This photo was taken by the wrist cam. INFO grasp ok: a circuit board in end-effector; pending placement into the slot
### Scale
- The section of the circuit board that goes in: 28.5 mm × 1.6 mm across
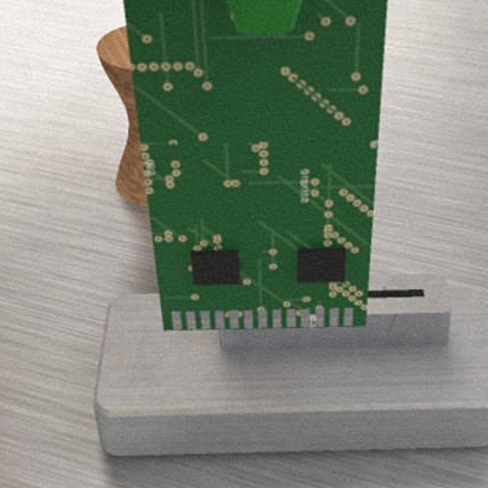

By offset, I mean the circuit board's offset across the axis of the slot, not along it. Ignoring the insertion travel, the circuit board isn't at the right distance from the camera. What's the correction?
Move it farther from the camera.
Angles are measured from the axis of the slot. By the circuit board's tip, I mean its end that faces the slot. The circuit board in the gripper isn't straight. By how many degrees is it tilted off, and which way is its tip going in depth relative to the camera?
5°, tip away from the camera
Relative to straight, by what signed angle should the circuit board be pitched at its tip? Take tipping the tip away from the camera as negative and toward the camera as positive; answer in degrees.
+5°
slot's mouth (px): (333, 295)
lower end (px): (264, 325)
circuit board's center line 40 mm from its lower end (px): (258, 87)
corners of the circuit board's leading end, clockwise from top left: (164, 323), (364, 319), (365, 327), (163, 331)
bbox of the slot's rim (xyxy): [243, 289, 424, 301]
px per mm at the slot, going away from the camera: 4.0
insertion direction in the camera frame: [0.01, 0.76, 0.65]
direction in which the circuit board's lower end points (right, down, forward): [0.01, 0.70, 0.71]
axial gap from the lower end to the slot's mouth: 9.3 mm
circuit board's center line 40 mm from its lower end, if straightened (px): (256, 71)
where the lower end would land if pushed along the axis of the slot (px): (266, 372)
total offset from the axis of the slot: 20.6 mm
